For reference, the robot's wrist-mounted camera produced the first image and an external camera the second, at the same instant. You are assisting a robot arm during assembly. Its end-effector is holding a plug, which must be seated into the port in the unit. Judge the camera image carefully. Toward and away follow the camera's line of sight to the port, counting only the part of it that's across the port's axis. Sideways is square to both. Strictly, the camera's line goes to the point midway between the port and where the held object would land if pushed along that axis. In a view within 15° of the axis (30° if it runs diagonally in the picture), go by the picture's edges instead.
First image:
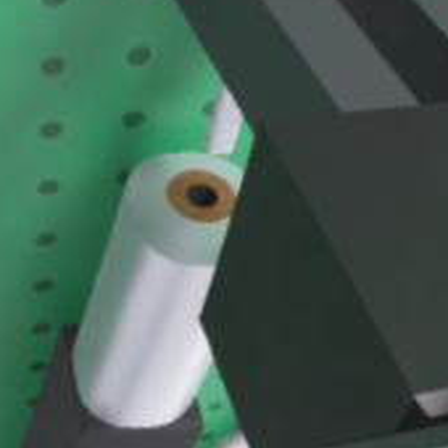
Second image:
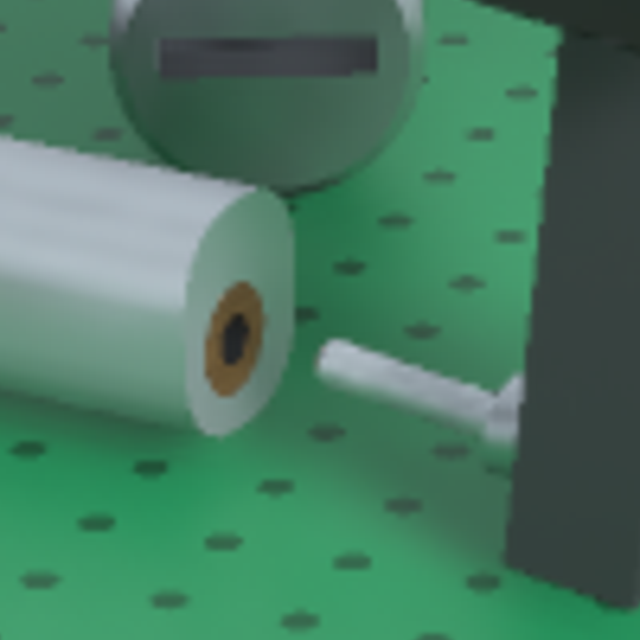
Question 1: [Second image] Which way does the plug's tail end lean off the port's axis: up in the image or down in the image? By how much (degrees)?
down, 7°
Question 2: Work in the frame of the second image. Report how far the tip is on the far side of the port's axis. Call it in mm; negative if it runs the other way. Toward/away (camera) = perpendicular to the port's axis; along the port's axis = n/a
+0.1
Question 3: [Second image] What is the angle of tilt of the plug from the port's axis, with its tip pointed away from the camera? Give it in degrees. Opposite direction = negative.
-3
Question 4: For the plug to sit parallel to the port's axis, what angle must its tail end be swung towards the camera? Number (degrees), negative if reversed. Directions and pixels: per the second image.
+3
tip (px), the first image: (218, 148)
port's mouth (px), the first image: (201, 196)
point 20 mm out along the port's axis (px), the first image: (239, 85)
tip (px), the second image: (323, 359)
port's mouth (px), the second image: (234, 339)
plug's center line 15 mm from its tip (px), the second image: (476, 412)
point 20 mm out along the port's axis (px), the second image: (436, 382)
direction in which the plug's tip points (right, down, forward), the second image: [-0.86, -0.33, 0.39]
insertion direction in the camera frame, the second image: [-0.87, -0.22, 0.45]
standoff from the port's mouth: 8.9 mm
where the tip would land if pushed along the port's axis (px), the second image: (234, 340)
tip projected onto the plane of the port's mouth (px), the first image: (201, 195)
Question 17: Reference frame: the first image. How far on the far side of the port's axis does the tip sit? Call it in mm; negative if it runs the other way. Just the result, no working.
+0.1
